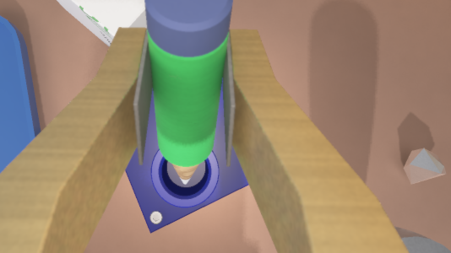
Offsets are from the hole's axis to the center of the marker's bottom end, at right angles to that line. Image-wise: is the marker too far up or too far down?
Too far down
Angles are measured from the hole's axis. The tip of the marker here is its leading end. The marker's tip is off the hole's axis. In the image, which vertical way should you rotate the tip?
Up
